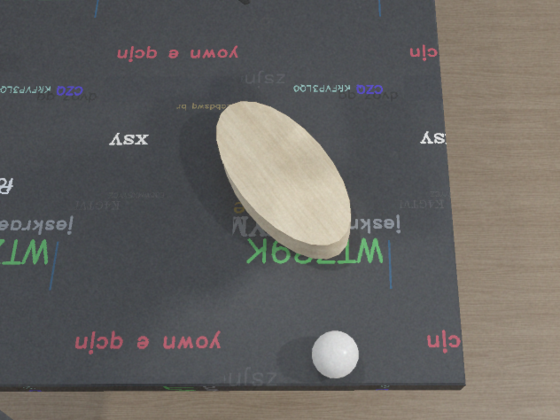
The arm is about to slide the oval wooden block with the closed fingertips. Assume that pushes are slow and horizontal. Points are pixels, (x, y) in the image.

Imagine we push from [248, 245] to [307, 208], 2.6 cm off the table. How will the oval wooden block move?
It slides, and turns counterclockwise by about 25° (seen from above).
